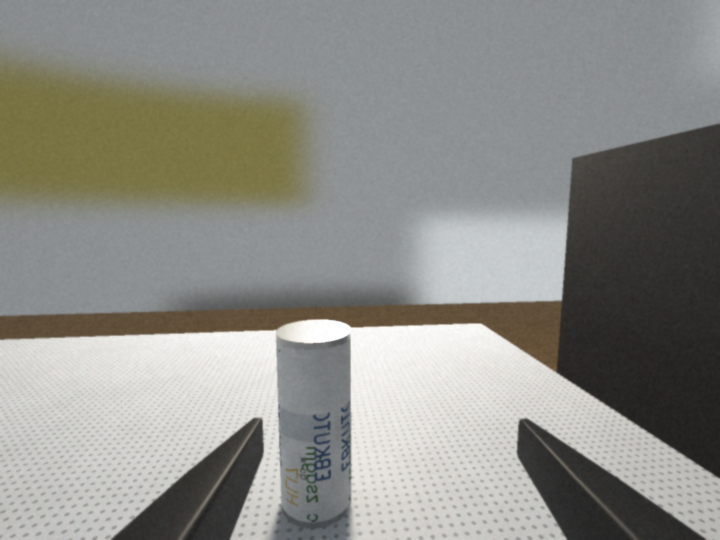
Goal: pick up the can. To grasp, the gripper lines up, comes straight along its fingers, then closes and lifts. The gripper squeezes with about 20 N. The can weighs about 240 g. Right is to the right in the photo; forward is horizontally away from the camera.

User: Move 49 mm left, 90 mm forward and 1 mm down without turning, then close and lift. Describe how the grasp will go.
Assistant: The fingers miss it, and close on air.
